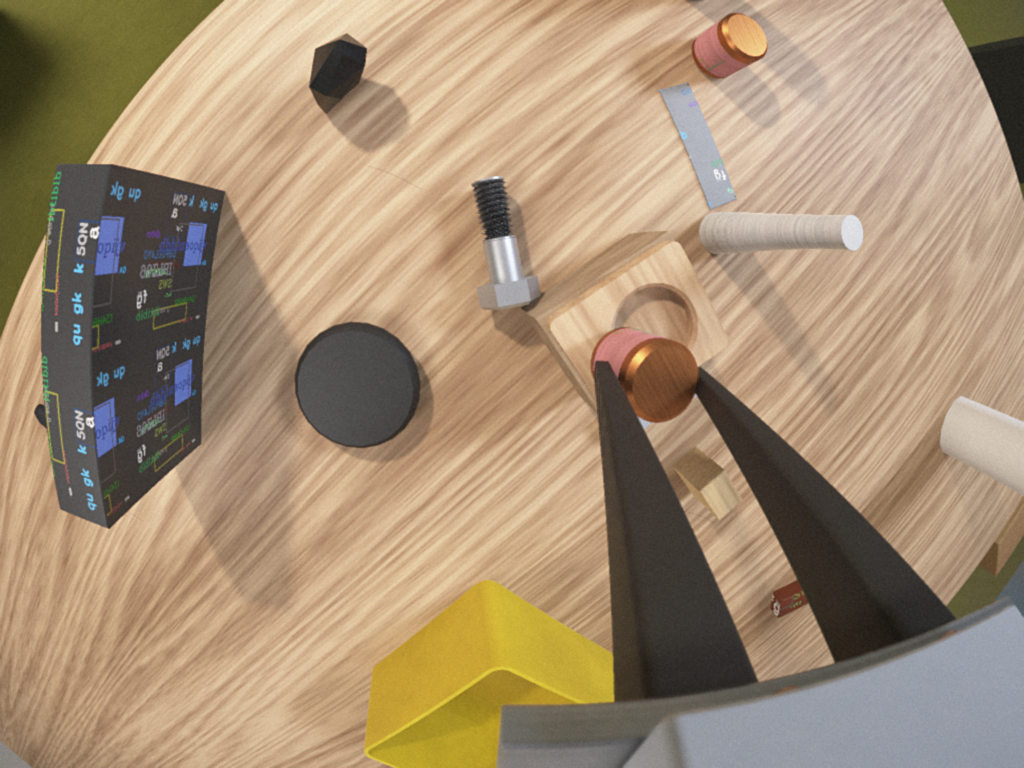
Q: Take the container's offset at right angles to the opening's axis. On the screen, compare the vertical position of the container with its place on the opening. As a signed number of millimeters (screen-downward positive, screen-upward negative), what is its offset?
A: +12.5 mm
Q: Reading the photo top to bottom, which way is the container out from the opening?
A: Toward the bottom
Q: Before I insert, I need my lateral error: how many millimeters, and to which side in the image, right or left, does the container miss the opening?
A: 14.8 mm, left
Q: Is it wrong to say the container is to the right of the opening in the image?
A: Yes
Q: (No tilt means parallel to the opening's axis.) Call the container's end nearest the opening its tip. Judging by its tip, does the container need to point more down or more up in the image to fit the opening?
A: up
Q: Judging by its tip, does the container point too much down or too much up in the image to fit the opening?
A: down
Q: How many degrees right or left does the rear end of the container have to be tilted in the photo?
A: 6° left.
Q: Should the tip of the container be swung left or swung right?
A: It should be swung right.
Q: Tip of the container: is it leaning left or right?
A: Left.
